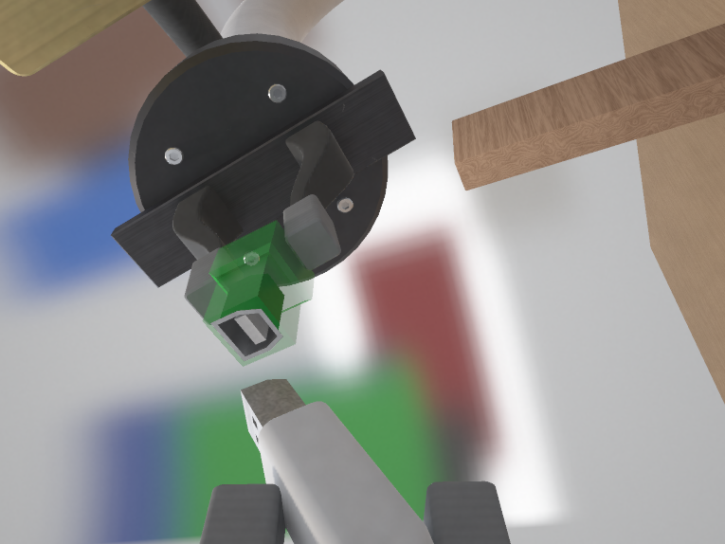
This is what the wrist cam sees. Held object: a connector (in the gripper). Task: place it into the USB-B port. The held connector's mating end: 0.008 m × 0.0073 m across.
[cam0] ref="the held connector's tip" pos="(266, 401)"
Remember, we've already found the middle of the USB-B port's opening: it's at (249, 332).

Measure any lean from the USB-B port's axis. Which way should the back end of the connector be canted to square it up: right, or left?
It should be canted left.

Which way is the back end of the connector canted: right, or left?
It's canted right.

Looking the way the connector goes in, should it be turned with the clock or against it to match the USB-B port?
Against it

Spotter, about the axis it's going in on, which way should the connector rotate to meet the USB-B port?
Counterclockwise

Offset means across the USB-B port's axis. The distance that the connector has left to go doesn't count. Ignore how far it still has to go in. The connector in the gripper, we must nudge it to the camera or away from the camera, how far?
To the camera, 2.4 mm.

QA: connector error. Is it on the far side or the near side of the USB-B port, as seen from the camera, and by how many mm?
Far side, 2.4 mm

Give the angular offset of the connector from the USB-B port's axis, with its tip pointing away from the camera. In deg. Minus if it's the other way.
17

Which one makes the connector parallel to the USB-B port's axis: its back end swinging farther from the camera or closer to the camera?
farther

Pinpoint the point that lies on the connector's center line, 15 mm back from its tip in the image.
(306, 463)

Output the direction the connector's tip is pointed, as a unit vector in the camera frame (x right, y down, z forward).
[-0.49, -0.33, 0.80]

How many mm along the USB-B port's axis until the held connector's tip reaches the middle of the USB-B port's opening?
12.2 mm

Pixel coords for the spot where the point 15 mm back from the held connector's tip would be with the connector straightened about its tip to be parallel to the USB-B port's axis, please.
(250, 487)

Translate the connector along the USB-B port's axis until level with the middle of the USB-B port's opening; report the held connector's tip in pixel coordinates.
(275, 348)
